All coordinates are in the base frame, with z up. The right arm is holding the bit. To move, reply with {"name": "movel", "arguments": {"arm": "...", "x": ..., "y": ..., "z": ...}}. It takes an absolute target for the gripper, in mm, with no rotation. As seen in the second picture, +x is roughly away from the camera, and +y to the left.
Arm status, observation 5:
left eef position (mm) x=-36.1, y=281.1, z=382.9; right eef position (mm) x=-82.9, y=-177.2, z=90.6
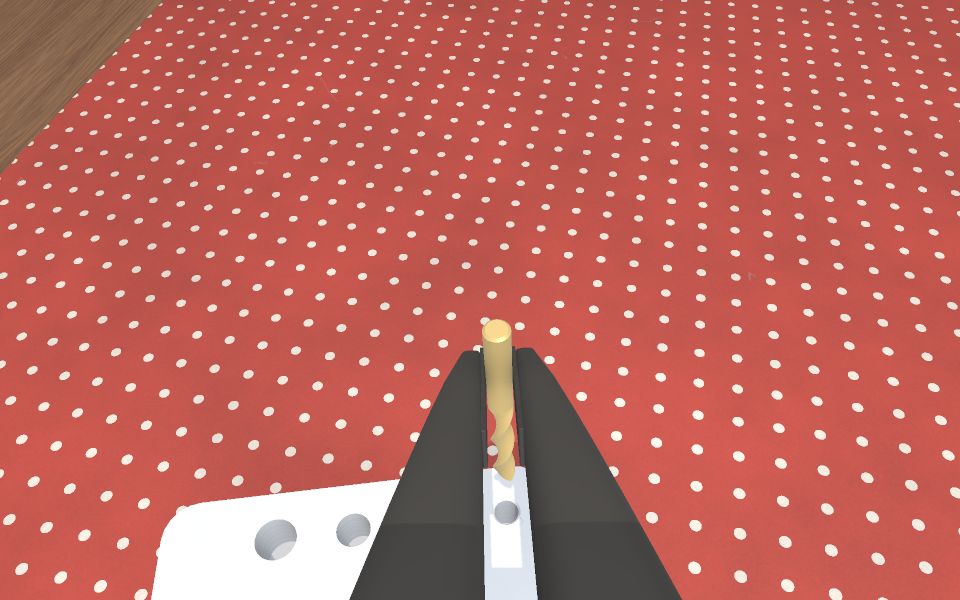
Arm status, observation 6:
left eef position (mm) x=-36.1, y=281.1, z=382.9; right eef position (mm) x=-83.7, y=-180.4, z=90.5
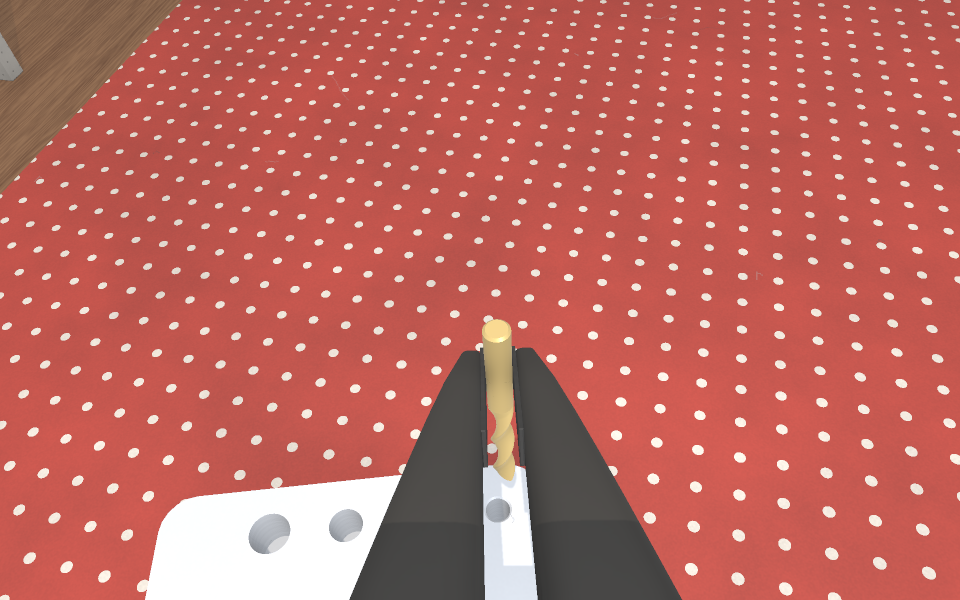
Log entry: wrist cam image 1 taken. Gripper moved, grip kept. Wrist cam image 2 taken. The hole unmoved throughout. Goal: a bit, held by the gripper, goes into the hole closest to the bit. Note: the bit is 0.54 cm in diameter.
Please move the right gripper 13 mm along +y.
{"name": "movel", "arguments": {"arm": "right", "x": -83.7, "y": -167.4, "z": 90.5}}
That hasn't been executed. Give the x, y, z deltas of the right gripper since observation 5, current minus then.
x=-0.8, y=-3.2, z=-0.1
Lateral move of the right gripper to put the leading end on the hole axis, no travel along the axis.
{"name": "movel", "arguments": {"arm": "right", "x": -87.6, "y": -178.0, "z": 90.5}}
